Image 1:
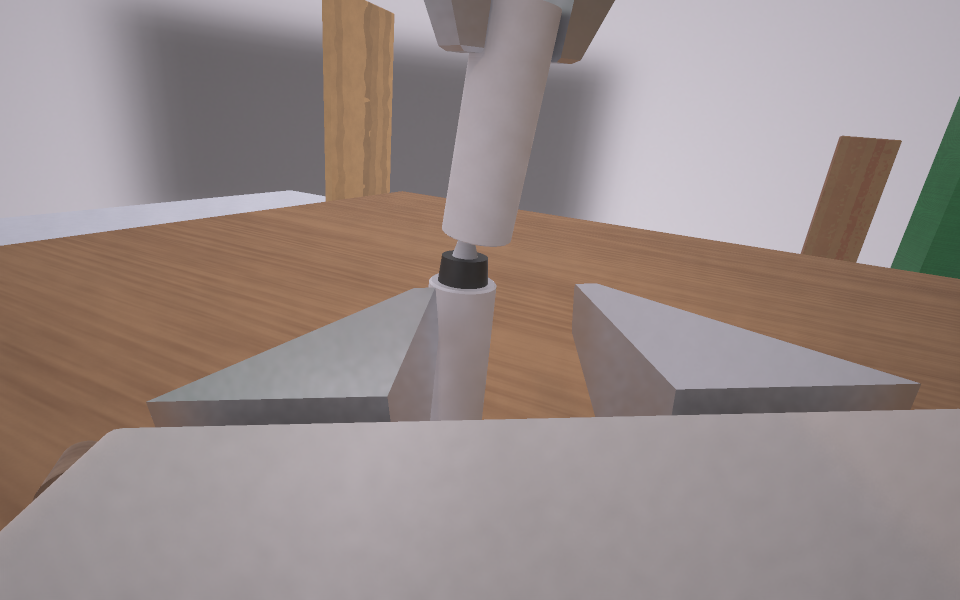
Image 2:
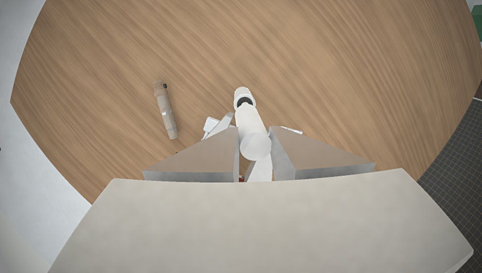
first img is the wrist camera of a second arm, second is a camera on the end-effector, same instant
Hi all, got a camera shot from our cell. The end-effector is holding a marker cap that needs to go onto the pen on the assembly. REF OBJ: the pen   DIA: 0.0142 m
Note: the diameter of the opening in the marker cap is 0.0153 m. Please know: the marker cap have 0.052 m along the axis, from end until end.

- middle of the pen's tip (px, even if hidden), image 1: (466, 238)
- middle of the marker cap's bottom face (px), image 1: (476, 234)
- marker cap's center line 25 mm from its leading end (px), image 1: (495, 135)
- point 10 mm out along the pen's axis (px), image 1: (469, 201)
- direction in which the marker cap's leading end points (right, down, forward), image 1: [-0.18, 0.89, 0.41]
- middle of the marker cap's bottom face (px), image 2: (246, 114)
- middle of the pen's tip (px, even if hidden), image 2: (245, 107)
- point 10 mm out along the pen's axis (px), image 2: (246, 110)
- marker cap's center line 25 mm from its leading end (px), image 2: (250, 127)
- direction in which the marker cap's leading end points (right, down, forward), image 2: [-0.09, -0.43, 0.90]
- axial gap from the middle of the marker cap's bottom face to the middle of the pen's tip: 2.4 mm
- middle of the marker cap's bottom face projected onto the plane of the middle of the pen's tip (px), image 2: (246, 114)
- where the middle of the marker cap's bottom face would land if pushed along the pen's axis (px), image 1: (475, 243)
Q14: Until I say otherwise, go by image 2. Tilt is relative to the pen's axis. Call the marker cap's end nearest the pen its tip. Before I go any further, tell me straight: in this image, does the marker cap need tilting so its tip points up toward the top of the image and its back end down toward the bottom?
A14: No
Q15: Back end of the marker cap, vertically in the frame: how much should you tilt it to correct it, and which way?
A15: 7°, up
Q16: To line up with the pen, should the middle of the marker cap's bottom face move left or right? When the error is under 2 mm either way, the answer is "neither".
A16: neither
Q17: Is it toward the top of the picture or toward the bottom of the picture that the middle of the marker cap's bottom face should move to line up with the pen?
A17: up
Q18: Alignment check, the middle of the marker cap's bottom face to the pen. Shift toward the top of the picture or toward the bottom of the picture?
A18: up
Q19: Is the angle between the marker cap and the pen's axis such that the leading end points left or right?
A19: left
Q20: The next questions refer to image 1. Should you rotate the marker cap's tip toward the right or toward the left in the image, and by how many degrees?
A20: Toward the right, 5°
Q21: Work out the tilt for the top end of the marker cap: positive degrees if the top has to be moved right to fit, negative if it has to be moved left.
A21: -5°
